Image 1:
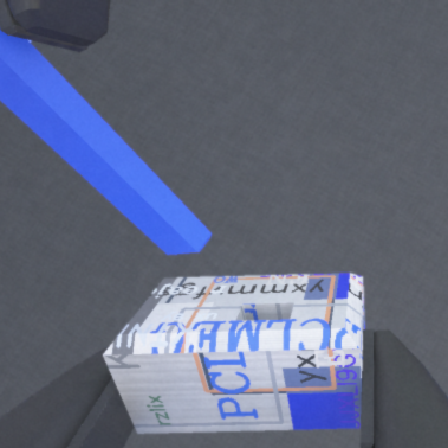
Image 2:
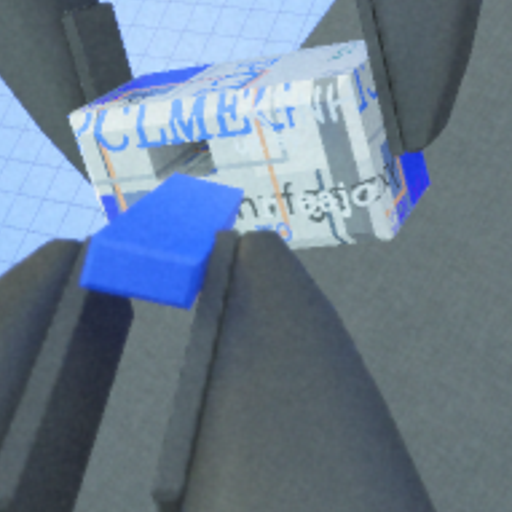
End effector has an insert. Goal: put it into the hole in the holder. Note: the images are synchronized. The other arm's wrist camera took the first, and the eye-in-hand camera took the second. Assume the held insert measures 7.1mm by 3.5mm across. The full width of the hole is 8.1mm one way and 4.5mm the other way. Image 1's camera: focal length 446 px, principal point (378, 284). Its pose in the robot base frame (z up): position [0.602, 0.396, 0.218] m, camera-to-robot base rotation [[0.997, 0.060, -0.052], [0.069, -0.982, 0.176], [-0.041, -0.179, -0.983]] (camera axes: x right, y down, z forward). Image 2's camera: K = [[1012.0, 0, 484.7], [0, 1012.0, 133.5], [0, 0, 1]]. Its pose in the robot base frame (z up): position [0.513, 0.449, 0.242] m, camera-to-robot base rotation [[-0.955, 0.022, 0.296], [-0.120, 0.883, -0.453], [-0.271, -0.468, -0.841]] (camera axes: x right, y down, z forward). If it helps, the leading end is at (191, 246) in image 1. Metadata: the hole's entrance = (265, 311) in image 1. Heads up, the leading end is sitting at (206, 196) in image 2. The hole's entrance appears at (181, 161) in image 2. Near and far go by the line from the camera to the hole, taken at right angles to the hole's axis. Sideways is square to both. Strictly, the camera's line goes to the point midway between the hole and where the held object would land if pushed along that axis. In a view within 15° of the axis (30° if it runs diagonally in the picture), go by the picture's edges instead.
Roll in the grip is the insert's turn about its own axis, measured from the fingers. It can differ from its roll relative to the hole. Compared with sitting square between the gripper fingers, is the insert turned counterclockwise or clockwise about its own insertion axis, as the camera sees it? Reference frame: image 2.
Clockwise
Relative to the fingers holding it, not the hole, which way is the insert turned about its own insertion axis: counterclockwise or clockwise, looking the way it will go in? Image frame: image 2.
Clockwise
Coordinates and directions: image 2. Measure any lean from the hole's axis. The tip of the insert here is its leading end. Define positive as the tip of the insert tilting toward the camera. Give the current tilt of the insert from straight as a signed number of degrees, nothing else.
-28
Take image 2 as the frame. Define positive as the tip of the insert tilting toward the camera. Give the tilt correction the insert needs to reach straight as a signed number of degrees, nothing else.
28
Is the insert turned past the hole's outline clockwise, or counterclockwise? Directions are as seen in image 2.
clockwise
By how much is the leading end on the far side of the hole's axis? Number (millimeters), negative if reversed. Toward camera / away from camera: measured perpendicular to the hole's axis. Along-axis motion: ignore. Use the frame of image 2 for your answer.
-7.7
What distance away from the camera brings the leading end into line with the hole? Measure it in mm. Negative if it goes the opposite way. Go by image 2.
7.7
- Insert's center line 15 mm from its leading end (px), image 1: (103, 160)
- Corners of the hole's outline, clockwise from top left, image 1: (242, 304), (294, 302), (289, 319), (235, 320)
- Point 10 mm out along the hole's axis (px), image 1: (254, 253)
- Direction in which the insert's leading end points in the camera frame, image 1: [0.44, 0.64, 0.63]
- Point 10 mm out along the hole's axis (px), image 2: (135, 196)
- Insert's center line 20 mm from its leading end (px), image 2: (180, 227)
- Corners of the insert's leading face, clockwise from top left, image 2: (179, 177), (239, 192), (233, 215), (173, 201)
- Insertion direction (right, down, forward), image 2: [0.22, -0.35, 0.91]
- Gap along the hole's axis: 11.0 mm
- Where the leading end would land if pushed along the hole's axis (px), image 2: (252, 157)
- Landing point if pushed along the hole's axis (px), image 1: (208, 310)
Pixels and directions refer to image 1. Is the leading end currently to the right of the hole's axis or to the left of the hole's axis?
Left
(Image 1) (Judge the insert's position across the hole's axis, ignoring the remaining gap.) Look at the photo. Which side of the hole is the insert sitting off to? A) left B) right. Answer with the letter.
A
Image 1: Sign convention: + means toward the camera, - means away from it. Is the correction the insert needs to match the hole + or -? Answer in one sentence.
The correction is +.
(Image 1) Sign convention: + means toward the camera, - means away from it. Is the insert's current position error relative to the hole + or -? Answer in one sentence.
The error is -.
